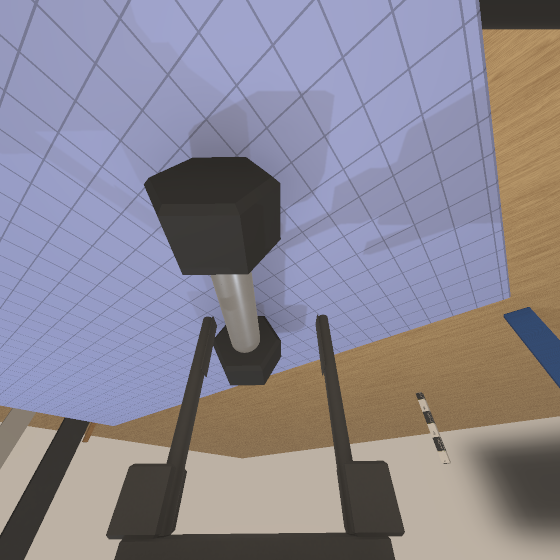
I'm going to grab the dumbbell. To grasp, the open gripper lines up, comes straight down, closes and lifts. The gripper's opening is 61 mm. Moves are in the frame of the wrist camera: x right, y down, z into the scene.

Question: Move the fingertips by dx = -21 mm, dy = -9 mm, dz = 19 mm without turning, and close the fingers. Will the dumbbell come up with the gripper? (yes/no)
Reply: yes

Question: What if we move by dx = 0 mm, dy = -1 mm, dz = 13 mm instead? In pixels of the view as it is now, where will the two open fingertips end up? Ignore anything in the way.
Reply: (220, 315) and (313, 314)

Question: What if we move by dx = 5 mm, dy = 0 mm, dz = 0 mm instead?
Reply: (223, 320) and (324, 319)

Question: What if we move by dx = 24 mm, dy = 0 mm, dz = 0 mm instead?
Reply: (254, 320) and (355, 319)

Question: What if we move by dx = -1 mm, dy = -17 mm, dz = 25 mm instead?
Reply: (223, 291) and (308, 290)

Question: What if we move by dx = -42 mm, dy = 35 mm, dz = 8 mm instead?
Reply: (154, 373) and (249, 371)
